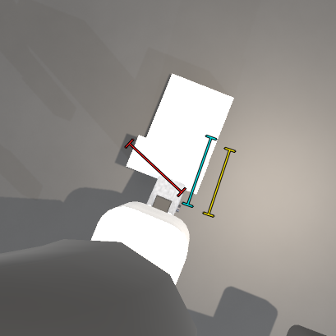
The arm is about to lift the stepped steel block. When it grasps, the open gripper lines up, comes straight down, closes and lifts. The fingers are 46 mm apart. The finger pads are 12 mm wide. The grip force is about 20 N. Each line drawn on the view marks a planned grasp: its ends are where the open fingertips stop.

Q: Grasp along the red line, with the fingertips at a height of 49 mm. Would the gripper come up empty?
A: Yes
